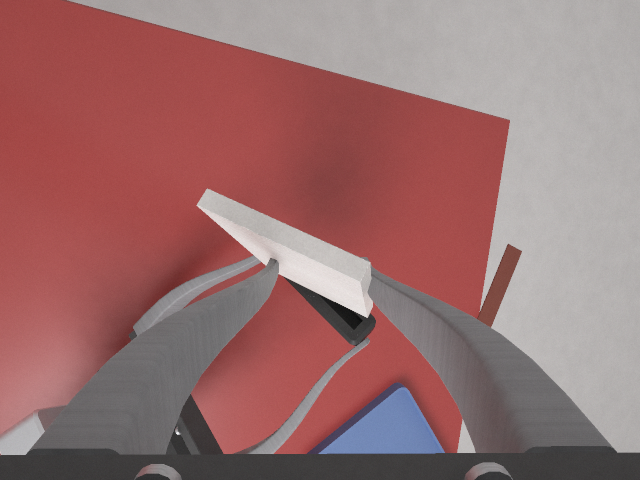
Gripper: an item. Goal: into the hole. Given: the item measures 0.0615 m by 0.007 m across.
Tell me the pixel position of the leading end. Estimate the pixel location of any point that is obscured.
[320, 287]
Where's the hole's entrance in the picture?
[321, 288]
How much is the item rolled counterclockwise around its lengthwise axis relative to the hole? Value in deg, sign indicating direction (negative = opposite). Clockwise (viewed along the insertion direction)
+18
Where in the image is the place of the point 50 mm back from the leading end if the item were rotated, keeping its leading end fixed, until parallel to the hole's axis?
[306, 269]
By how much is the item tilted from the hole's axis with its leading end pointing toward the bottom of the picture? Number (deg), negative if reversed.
+1
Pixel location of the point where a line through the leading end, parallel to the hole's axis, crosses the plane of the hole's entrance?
[323, 292]
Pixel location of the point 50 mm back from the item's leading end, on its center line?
[304, 266]
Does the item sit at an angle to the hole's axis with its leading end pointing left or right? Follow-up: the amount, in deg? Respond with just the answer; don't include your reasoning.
right, 1°
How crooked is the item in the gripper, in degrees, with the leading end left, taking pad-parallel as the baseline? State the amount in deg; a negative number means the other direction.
-9
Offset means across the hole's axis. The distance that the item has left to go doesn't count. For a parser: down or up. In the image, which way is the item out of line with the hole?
down
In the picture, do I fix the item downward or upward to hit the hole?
Fix it upward in the picture.
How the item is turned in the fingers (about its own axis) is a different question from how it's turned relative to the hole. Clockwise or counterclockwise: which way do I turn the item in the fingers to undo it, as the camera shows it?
counterclockwise
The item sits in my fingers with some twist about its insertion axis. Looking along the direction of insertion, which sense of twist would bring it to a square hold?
Counterclockwise
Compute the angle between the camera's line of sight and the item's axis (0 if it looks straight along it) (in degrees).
13°
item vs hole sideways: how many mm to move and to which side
2 mm, left
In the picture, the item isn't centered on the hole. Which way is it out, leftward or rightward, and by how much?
Rightward, 2 mm
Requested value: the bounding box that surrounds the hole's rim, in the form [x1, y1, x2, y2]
[282, 250, 363, 330]
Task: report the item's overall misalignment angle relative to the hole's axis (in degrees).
2°
